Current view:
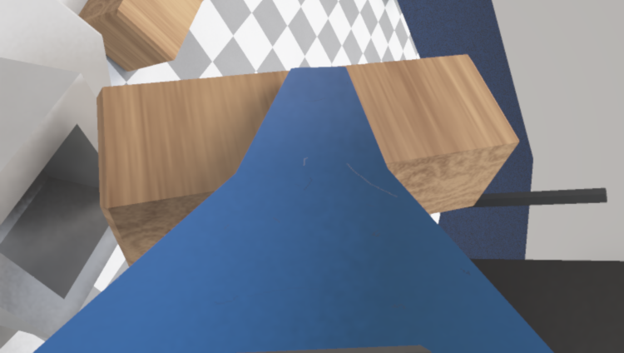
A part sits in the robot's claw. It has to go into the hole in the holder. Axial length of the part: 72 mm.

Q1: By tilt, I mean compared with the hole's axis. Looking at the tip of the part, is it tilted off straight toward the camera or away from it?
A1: Toward
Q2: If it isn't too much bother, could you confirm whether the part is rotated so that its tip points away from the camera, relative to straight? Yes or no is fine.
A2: No
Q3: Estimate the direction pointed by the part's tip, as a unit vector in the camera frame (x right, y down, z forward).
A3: [-0.94, 0.15, -0.32]
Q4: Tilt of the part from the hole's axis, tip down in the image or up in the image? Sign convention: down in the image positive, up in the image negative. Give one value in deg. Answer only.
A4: 24.1
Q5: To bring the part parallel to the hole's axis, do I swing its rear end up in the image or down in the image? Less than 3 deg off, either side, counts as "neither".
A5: Down
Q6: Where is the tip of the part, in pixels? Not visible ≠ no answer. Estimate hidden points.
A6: (113, 185)
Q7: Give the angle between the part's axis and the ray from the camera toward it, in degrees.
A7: 81.8
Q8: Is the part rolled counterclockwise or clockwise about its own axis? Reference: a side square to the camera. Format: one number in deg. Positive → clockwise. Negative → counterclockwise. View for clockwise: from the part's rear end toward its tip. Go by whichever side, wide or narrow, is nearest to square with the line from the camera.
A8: 34.3
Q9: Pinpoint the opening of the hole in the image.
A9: (70, 214)
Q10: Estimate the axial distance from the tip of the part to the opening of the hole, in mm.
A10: 10.1
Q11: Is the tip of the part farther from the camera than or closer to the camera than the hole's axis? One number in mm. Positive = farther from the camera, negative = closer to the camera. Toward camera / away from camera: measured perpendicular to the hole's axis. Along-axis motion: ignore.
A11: -5.9
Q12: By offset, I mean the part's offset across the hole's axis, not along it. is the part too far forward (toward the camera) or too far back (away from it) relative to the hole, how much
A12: too far forward, 5.9 mm
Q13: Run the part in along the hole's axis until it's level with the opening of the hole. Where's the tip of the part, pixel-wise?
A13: (60, 173)
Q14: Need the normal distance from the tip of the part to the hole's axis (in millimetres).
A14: 8.9
